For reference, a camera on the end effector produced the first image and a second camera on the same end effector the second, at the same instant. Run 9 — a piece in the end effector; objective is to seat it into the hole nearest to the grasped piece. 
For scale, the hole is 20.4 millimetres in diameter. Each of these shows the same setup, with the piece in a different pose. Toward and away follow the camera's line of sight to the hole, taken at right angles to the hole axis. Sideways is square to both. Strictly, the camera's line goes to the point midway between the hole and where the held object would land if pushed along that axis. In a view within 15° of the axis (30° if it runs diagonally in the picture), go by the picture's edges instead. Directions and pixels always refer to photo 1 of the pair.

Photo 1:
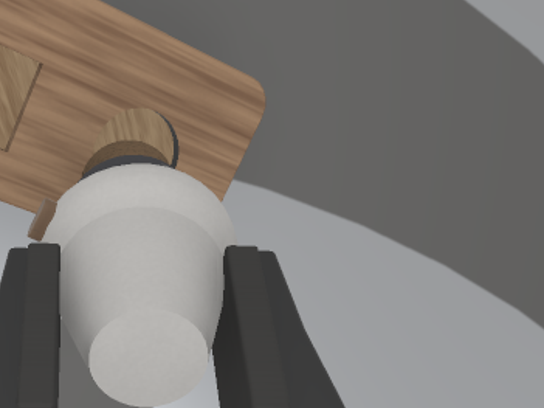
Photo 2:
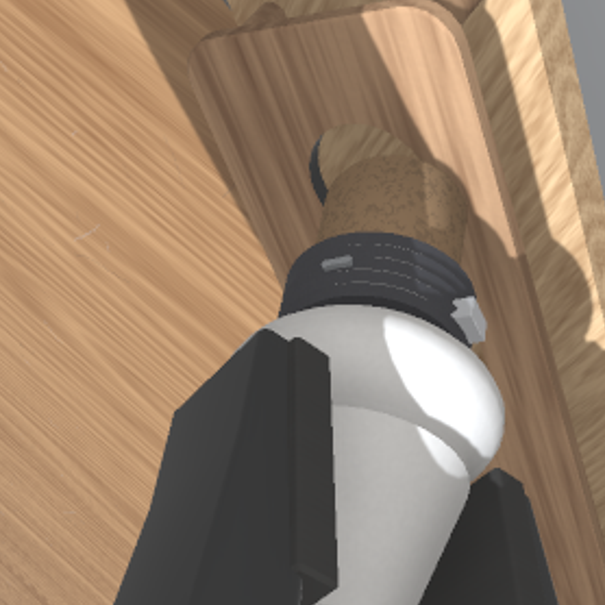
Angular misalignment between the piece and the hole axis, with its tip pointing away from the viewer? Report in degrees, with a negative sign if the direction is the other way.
10.9
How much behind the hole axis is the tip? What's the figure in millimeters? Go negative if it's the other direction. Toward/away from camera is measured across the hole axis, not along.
-0.4
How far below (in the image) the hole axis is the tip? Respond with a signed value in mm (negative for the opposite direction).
6.1
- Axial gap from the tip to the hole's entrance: 3.9 mm

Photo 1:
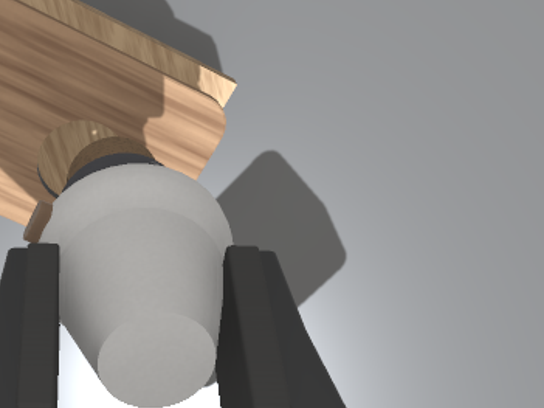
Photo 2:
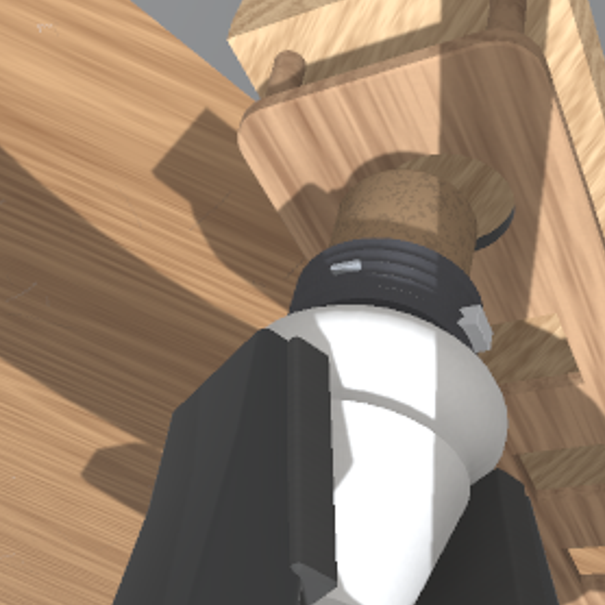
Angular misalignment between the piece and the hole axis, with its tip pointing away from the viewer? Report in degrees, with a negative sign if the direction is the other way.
-0.3
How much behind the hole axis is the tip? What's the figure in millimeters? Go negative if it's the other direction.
0.5
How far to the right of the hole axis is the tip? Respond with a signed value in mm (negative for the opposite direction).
6.6
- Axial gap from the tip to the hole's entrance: 8.2 mm

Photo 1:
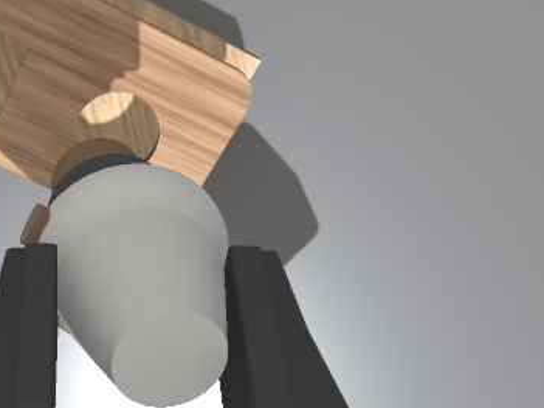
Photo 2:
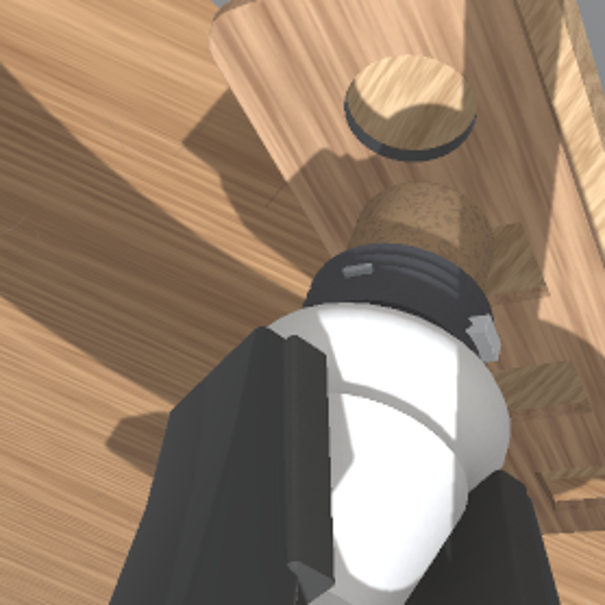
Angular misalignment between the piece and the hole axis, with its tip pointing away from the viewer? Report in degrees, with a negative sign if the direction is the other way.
-1.7
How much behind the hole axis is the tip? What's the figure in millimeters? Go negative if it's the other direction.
1.7
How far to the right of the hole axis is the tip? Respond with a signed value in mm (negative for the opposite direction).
-5.3
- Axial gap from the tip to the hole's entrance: 23.9 mm

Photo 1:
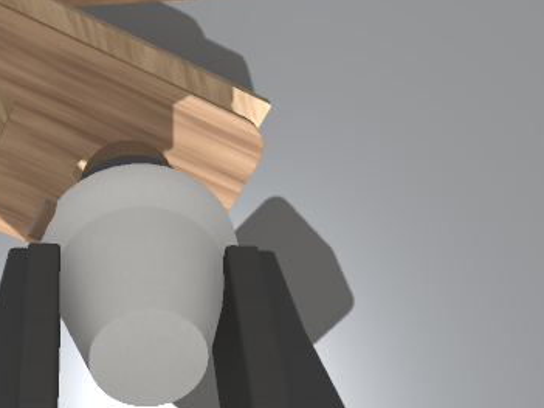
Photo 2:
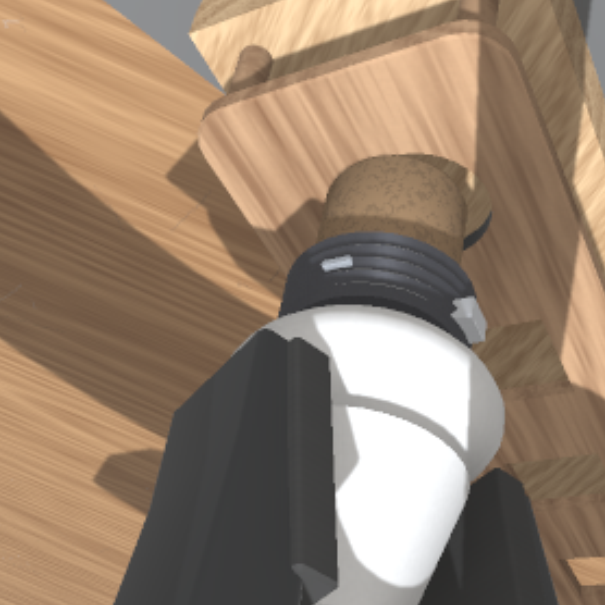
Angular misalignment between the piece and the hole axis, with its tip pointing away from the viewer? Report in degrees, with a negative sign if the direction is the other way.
0.0
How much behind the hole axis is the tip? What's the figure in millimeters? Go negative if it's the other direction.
-1.6
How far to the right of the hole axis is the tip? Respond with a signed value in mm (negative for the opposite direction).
2.8
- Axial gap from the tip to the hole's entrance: 0.1 mm

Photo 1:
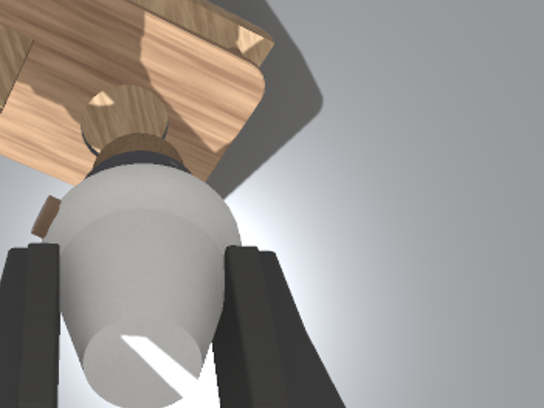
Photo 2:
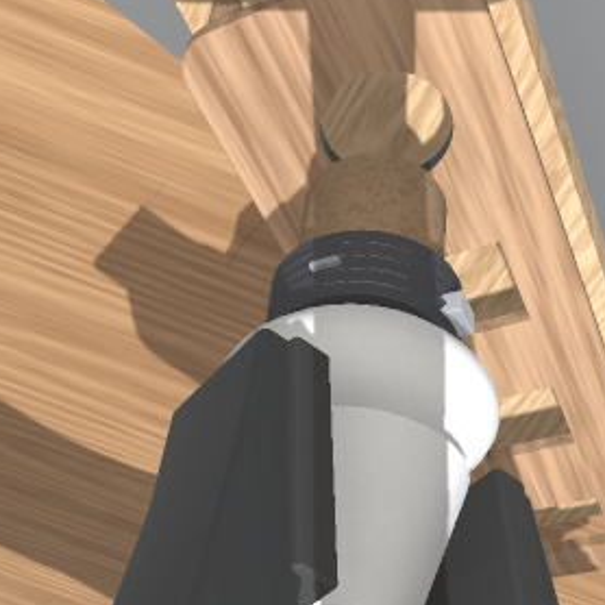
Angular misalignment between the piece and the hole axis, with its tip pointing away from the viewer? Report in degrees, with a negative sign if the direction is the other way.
6.4
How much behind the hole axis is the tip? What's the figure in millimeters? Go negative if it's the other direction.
1.4
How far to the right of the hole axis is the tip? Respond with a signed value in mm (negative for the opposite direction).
2.1
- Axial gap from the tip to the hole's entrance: 20.8 mm

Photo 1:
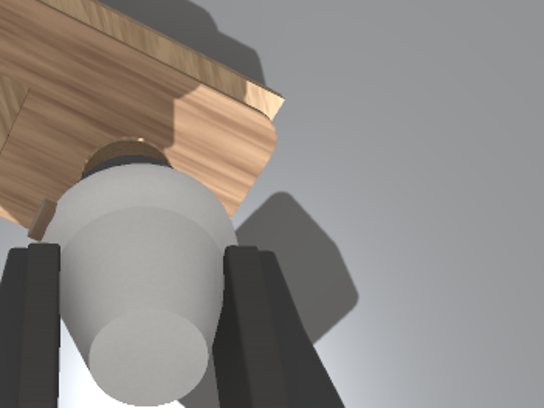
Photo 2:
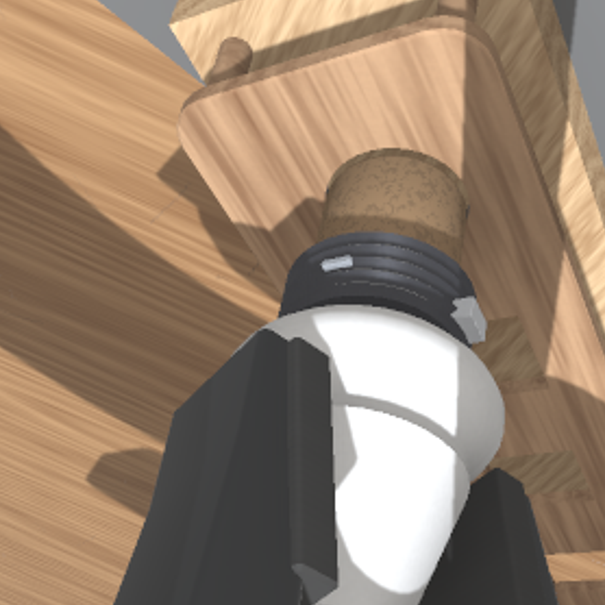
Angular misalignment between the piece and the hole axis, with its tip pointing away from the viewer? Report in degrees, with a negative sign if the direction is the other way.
0.0
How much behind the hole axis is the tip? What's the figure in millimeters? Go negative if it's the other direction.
0.0
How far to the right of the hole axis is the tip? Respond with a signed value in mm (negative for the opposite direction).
0.0
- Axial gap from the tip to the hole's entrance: 0.6 mm
